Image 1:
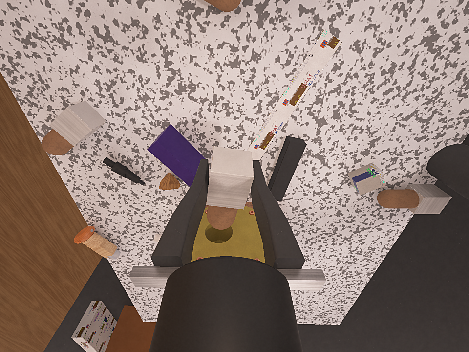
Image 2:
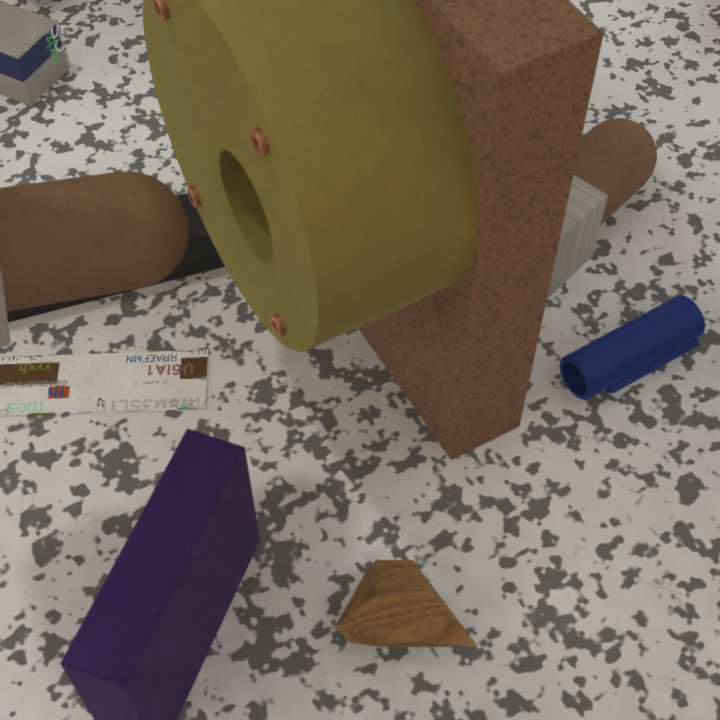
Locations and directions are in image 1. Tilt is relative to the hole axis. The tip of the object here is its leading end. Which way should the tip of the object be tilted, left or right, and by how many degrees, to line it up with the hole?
Right, 7 degrees
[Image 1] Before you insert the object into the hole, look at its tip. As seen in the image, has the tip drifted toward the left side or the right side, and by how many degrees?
The left side, 7 degrees
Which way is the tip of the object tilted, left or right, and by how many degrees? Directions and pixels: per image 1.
Left, 7 degrees
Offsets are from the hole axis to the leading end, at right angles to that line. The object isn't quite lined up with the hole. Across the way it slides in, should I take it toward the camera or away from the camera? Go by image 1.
away
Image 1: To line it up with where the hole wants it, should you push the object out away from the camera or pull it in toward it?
Push out
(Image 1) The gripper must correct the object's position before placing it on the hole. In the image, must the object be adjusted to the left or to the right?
To the left
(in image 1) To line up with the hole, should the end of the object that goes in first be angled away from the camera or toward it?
toward
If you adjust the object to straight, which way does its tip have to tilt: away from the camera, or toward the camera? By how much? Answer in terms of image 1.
Toward the camera, 10 degrees
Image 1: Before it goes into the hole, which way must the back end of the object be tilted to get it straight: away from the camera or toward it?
The back end must be tilted 10° away from the camera.
